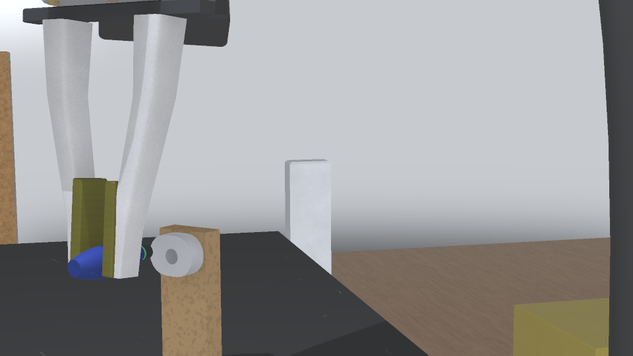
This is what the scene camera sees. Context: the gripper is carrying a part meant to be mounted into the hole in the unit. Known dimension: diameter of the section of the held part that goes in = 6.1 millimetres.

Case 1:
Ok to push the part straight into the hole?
Not yet. Shift the part 5 mm down in the image and 4 mm closer to the camera. Then push it straight in.
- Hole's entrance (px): (171, 256)
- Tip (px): (147, 251)
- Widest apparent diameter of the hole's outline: 16 px
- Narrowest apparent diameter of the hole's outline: 12 px
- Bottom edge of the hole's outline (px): (173, 264)
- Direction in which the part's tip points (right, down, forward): [0.54, -0.10, 0.84]
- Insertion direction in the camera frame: [0.53, -0.10, 0.84]
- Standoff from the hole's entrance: 9 mm
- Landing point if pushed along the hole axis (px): (161, 247)
